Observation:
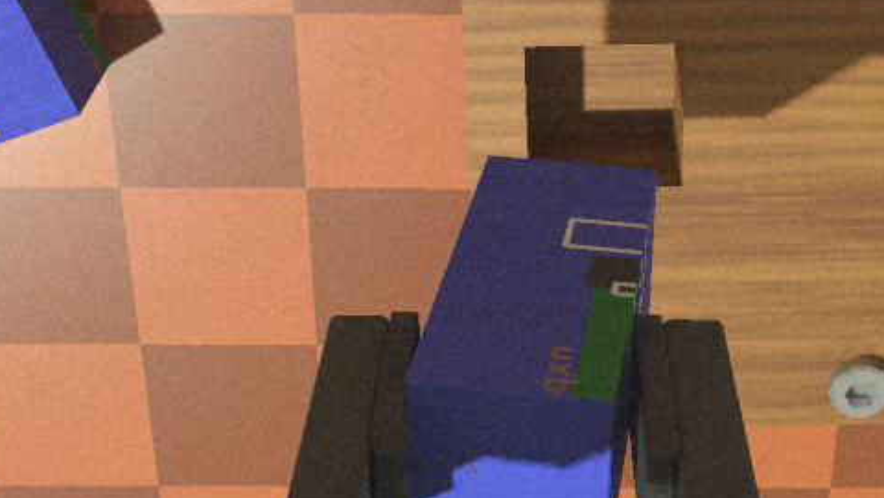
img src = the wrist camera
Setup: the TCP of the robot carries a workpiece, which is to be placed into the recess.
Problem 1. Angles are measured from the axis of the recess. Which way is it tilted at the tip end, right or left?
right

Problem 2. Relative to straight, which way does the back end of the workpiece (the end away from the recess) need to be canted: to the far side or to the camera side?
Camera side

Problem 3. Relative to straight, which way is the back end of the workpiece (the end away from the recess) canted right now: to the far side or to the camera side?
Far side

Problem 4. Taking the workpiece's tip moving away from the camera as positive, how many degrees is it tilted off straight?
-2°

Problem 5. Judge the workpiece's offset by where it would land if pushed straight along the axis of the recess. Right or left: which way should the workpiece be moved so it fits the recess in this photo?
right

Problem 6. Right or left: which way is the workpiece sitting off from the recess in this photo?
left

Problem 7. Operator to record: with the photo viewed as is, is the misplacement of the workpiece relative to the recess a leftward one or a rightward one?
Leftward

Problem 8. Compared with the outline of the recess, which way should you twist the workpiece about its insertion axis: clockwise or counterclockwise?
Twist it counterclockwise.
